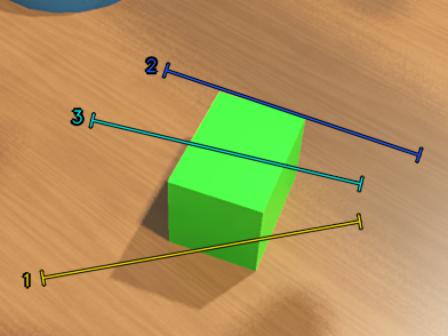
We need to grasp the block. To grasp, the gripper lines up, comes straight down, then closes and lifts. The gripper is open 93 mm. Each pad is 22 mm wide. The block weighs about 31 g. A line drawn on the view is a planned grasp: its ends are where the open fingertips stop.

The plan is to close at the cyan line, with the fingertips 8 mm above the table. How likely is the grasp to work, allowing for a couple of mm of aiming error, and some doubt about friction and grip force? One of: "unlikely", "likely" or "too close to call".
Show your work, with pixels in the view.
Open fingertips: (92, 120) and (360, 183)
Way in: clear.
The fingers overlap it by 21 mm from their tips.
Width at the pads: 29 mm
Once gripped, the pads press on it head-on.
Weight: about 31 g
Center of mass: (237, 179), 15 mm horizontally from the middle of where it's gripped
The pads can hold that.
Answer: likely
